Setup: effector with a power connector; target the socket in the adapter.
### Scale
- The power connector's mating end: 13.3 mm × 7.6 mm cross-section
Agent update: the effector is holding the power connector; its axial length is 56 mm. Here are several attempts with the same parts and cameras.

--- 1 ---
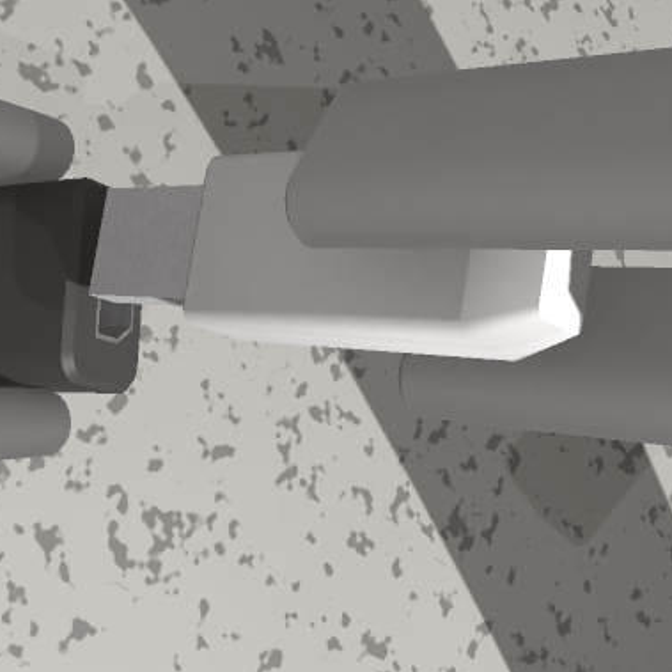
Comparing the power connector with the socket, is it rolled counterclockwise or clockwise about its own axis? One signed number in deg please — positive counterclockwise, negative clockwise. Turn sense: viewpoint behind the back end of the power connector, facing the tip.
-3

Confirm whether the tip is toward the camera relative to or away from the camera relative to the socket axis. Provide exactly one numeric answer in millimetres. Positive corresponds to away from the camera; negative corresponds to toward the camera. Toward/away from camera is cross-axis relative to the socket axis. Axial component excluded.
-6.2

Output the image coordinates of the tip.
[117, 248]

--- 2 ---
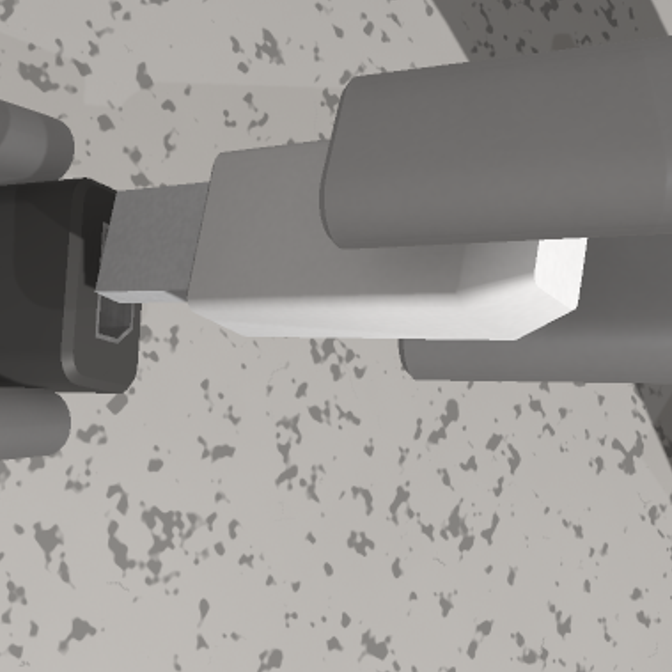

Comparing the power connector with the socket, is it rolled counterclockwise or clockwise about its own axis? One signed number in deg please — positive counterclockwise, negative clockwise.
-8

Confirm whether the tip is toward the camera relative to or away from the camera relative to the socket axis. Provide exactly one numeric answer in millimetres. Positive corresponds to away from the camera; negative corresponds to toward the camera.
-2.9

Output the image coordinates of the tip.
[124, 251]

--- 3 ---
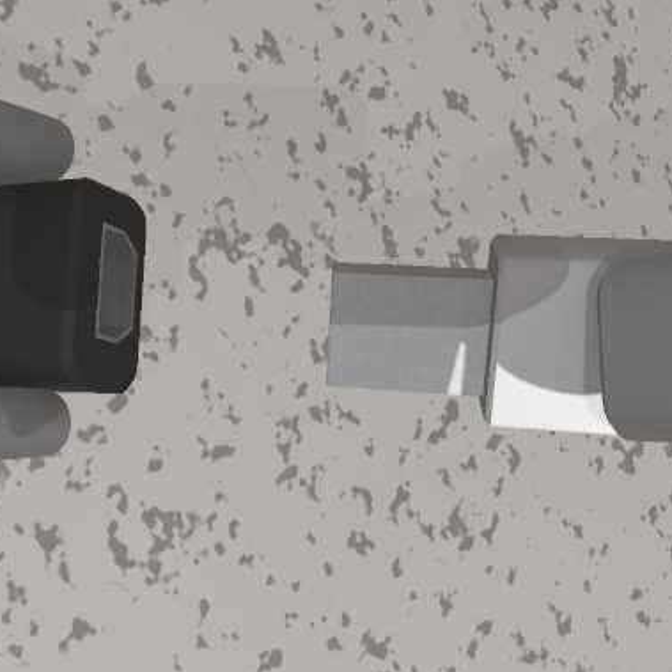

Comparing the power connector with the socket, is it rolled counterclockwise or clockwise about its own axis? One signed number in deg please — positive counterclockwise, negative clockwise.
+26

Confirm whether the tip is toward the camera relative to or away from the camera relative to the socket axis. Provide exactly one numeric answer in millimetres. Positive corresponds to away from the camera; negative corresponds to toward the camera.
-3.3

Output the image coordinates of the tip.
[329, 320]

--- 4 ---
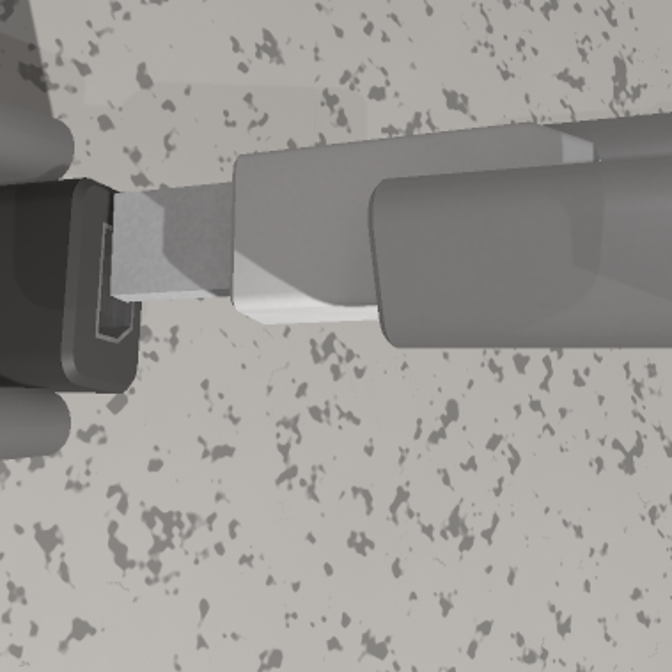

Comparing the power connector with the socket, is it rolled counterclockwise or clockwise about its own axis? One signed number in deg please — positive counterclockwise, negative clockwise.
-1

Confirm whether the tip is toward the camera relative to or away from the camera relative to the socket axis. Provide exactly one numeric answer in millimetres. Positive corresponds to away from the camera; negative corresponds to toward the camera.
+0.9

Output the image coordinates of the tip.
[123, 250]

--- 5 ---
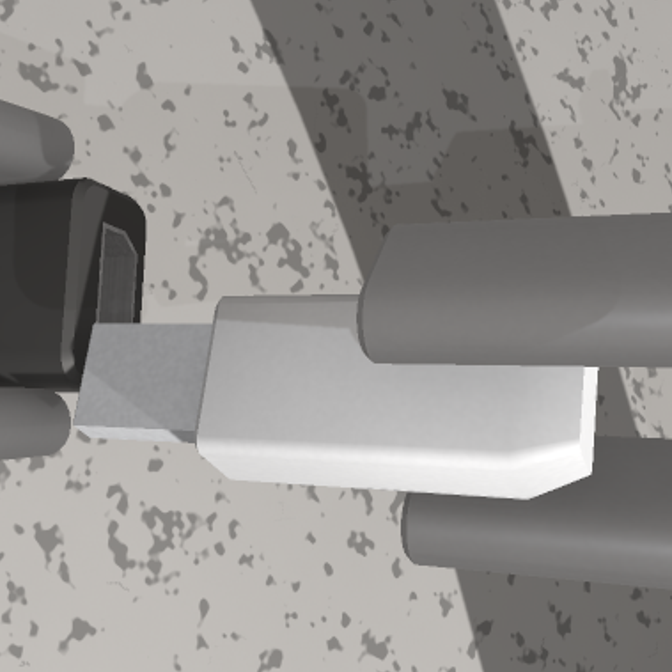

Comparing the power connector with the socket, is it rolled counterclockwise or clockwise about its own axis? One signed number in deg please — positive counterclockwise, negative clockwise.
-15

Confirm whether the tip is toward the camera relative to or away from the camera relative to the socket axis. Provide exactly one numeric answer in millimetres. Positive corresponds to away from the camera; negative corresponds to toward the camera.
-7.7

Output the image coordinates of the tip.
[95, 385]

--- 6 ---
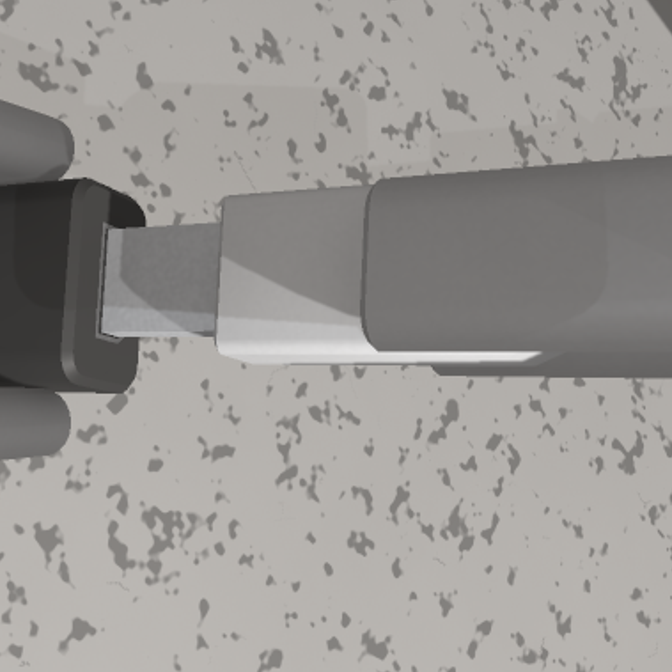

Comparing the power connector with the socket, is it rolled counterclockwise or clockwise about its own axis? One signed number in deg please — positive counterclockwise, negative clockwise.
0

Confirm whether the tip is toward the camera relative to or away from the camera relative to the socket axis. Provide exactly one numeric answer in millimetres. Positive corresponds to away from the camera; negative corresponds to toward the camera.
0.0

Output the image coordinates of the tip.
[118, 285]

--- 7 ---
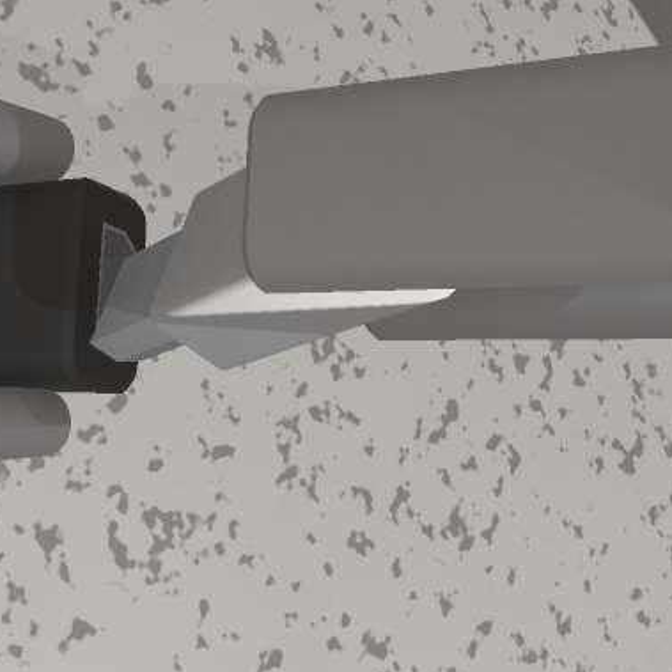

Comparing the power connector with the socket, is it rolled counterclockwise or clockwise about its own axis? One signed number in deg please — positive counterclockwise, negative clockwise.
-27

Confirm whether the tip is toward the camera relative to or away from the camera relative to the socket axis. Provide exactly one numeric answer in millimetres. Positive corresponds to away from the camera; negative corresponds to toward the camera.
-0.9

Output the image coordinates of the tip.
[129, 316]

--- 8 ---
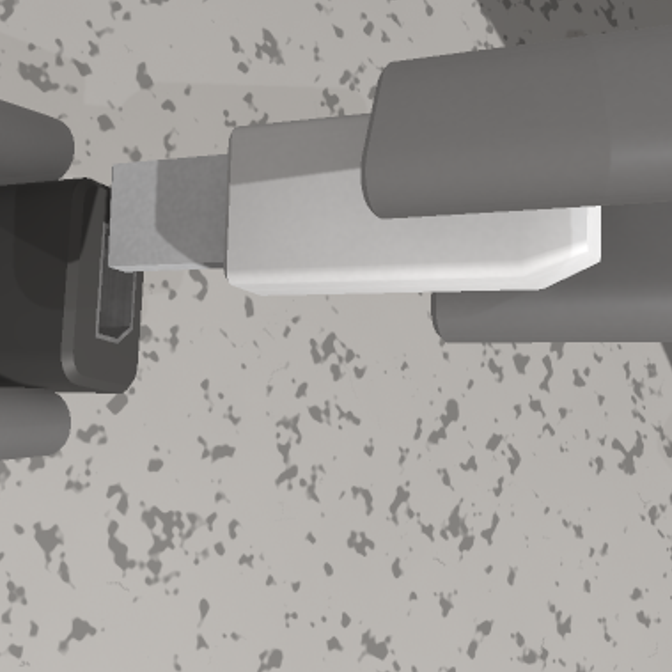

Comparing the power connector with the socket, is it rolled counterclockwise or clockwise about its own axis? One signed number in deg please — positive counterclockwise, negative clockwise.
+2

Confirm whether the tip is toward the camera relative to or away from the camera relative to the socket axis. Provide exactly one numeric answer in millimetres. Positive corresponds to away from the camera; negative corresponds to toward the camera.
+1.3

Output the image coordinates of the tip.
[122, 220]
